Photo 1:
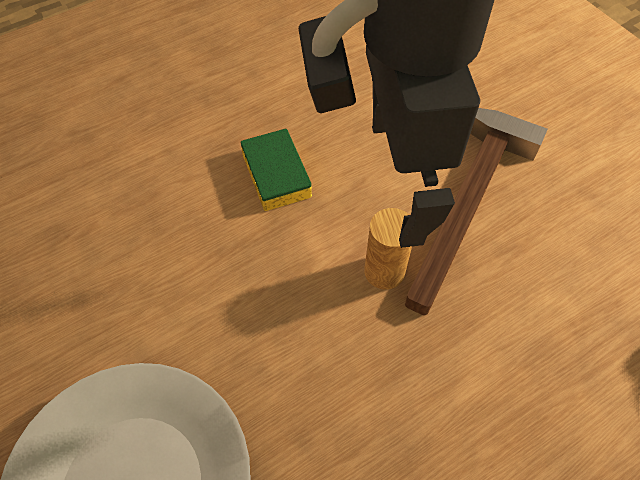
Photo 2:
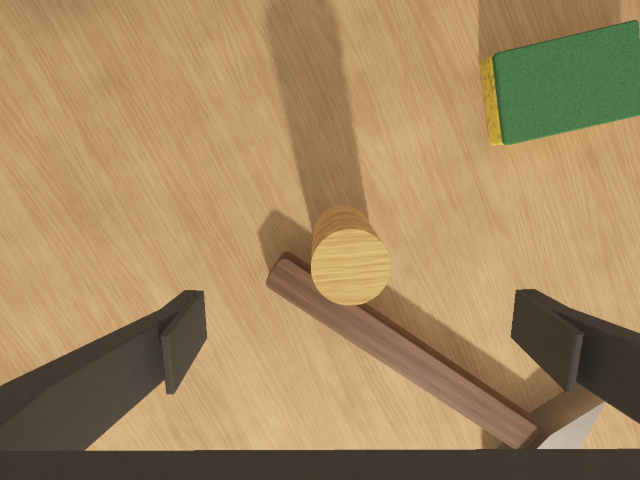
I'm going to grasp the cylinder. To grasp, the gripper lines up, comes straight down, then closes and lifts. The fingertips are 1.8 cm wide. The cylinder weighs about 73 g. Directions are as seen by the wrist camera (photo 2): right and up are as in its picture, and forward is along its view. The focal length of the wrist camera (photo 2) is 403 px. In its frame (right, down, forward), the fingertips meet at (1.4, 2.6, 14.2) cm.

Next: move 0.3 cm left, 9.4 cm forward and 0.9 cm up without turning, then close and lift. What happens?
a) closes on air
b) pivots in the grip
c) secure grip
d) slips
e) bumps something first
c

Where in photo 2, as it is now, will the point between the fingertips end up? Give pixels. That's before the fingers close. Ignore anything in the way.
(339, 268)

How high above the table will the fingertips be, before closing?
6.6 cm
